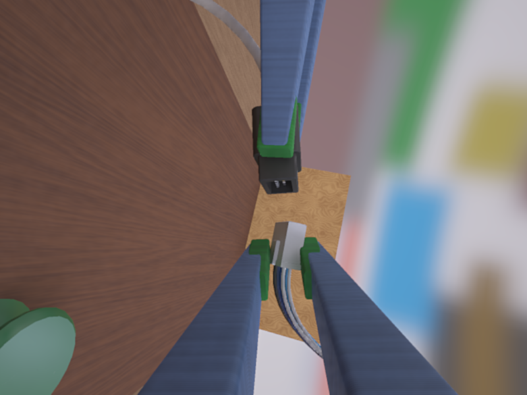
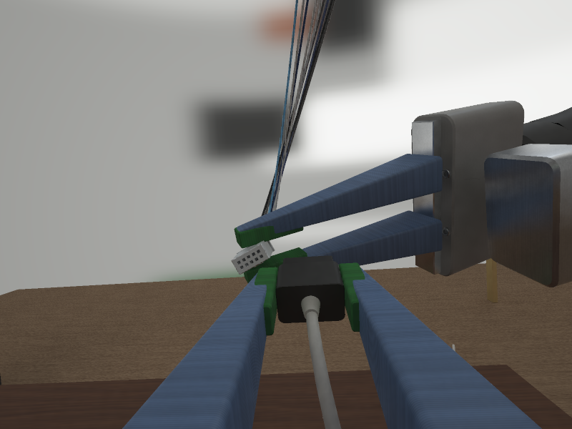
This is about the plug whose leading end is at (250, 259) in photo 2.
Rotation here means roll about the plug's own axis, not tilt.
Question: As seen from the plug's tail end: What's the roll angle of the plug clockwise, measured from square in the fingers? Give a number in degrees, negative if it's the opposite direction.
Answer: 22
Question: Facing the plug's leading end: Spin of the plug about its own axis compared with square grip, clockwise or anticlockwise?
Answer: anticlockwise
